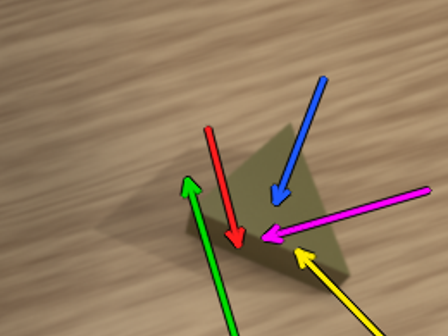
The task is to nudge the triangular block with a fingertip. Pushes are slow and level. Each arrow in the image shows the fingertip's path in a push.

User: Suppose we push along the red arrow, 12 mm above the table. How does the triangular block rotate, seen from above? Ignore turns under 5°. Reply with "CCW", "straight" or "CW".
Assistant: CCW
